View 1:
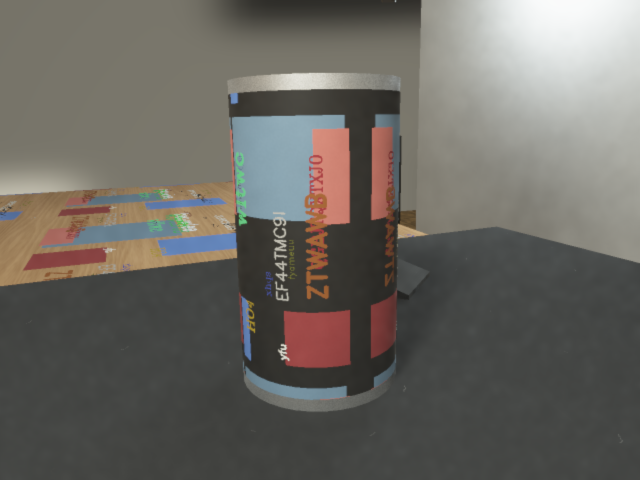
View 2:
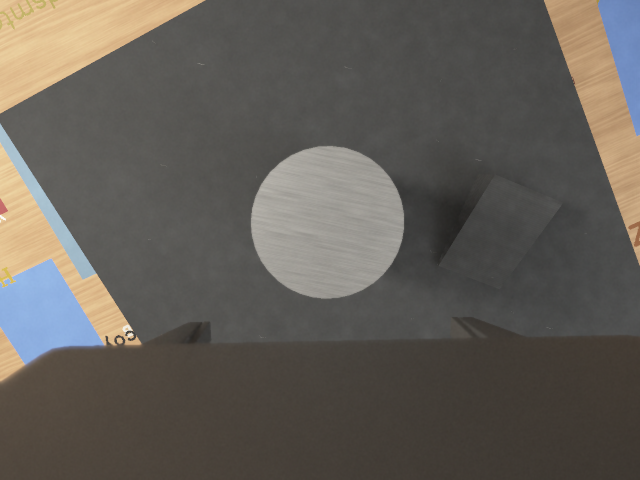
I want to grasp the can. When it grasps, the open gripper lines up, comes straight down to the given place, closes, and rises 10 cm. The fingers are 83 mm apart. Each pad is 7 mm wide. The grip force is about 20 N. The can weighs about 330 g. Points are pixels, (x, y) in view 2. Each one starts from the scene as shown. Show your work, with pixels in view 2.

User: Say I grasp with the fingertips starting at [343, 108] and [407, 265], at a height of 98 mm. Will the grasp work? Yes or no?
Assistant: Way in: clear.
The fingers overlap it by 24 mm from their tips.
They meet a corner or a slope.
That's too steep for friction to hold.
Answer: No

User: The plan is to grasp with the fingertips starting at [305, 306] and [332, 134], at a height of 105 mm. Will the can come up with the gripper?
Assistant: Way in: clear.
The fingers overlap it by 17 mm from their tips.
Width at the pads: 65 mm
Once gripped, the pads press on it head-on.
Weight: about 330 g
Center of mass: [322, 211], 4 mm horizontally from the middle of where it's gripped
The pads can hold that.
Answer: Yes

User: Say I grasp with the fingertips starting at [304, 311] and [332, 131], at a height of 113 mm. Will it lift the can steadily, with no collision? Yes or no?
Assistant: Way in: clear.
The fingers overlap it by 9 mm from their tips.
Width at the pads: 65 mm
Once gripped, the pads press on it head-on.
Weight: about 330 g
Center of mass: [322, 211], 4 mm horizontally from the middle of where it's gripped
The pads can hold that.
Answer: Yes

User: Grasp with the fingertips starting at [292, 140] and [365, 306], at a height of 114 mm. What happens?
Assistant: Way in: clear.
The fingers overlap it by 8 mm from their tips.
Width at the pads: 65 mm
Once gripped, the pads press on it head-on.
Weight: about 330 g
Center of mass: [322, 211], 2 mm horizontally from the middle of where it's gripped
The pads can hold that.
Answer: It's held firmly, and lifts cleanly.

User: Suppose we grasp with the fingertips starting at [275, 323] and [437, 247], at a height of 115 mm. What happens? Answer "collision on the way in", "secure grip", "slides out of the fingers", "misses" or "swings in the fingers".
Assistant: Way in: clear.
The fingers overlap it by 7 mm from their tips.
They meet a corner or a slope.
That's too steep for friction to hold.
Answer: slides out of the fingers
